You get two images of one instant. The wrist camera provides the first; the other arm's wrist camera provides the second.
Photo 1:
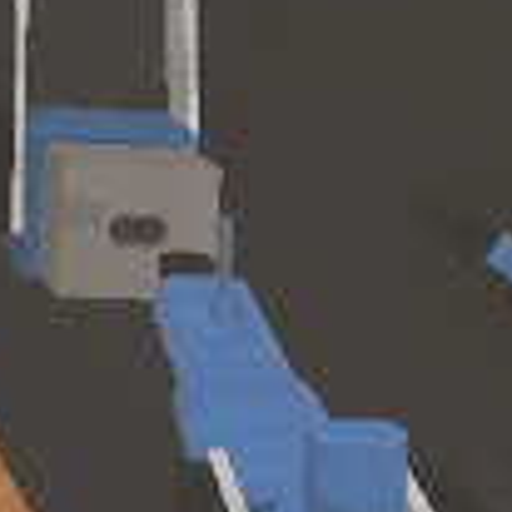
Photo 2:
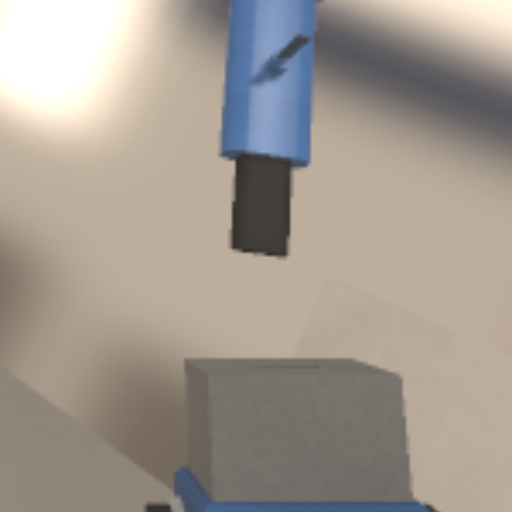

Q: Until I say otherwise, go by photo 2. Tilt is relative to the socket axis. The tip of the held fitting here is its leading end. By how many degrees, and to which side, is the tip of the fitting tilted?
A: 6° to the left
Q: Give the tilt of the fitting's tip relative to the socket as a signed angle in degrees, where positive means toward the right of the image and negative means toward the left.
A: -6°
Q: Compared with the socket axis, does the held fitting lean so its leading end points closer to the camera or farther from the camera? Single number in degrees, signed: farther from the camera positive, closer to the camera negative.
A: -8
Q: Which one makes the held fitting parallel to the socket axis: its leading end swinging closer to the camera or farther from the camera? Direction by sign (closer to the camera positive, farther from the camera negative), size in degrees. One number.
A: -8
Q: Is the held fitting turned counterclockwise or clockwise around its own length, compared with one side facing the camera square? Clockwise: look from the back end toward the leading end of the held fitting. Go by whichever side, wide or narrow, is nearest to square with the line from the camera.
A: Counterclockwise
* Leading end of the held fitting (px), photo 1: (185, 264)
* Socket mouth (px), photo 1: (139, 231)
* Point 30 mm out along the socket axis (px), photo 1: (223, 313)
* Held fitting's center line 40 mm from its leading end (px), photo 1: (266, 451)
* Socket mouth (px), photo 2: (285, 366)
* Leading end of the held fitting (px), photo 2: (259, 252)
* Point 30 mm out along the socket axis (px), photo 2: (267, 88)
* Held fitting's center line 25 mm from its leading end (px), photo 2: (270, 39)
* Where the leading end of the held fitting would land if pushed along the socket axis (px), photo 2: (265, 366)
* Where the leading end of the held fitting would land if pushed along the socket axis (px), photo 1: (155, 235)
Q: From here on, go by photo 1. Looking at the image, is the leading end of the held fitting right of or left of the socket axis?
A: Right
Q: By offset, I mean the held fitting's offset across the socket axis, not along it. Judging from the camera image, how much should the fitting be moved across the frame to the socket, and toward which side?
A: 2.0 mm toward the left
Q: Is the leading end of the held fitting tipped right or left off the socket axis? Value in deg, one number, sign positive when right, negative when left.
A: 8
